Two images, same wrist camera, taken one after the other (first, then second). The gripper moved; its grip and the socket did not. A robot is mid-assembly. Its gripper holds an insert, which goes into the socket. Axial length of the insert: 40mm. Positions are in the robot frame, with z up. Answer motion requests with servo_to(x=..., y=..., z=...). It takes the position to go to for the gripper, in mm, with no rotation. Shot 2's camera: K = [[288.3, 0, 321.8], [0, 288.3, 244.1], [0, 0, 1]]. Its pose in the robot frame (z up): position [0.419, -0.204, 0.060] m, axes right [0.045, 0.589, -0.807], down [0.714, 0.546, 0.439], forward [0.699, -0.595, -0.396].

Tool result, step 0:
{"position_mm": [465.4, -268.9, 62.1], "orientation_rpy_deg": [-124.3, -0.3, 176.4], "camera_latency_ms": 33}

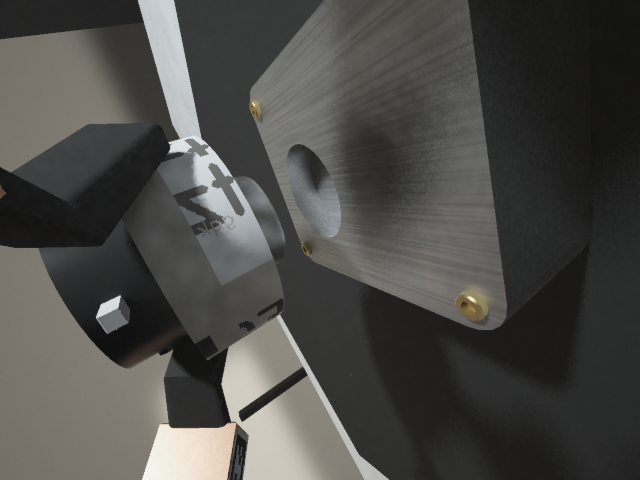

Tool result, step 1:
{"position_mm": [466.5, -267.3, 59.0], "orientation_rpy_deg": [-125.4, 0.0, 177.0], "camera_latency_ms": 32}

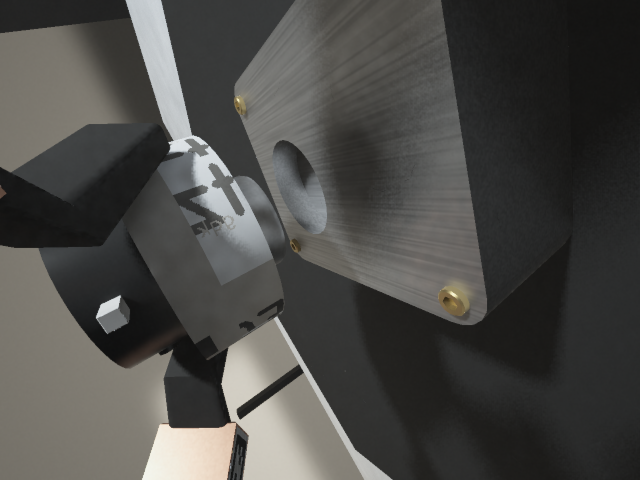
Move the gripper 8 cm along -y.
servo_to(x=466.5, y=-347.3, z=59.0)

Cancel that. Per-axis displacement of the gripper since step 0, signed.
[1.1, 1.6, -3.1]
